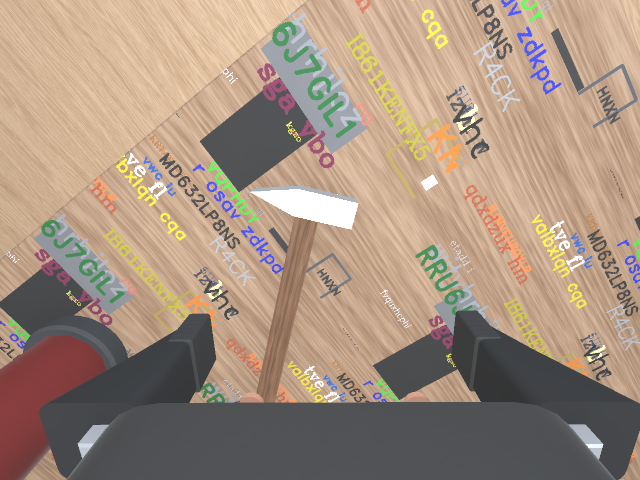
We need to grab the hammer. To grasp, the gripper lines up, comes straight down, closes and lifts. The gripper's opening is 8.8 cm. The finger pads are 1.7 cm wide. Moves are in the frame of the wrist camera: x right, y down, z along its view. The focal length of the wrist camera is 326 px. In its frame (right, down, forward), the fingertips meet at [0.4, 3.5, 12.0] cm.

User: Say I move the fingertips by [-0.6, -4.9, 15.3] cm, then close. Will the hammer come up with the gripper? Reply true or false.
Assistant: true

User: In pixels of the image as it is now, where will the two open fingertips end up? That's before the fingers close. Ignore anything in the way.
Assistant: [265, 224] and [370, 222]
